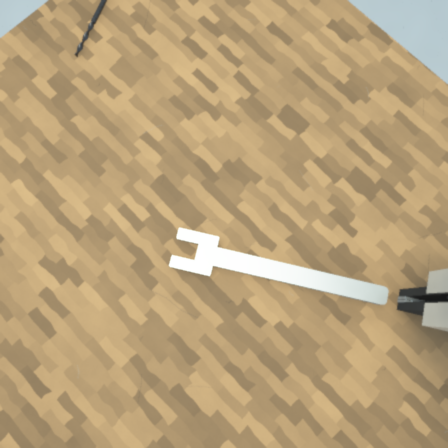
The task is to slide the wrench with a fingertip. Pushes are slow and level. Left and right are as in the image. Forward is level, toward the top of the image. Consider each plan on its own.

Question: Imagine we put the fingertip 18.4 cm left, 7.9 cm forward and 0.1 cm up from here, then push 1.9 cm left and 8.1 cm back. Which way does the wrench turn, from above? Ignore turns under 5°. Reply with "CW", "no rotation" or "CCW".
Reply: CCW

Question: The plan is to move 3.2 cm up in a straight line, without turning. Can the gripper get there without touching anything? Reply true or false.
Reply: true

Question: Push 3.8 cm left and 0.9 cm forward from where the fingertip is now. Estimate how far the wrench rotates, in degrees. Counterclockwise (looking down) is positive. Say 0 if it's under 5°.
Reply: 0
